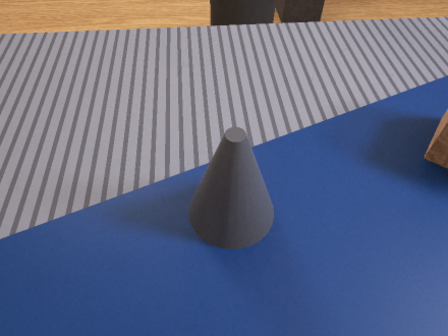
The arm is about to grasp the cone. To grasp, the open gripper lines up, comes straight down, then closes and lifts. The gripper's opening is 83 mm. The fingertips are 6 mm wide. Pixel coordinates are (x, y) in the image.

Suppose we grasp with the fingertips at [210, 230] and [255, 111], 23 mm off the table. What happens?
It's held firmly, and lifts cleanly.
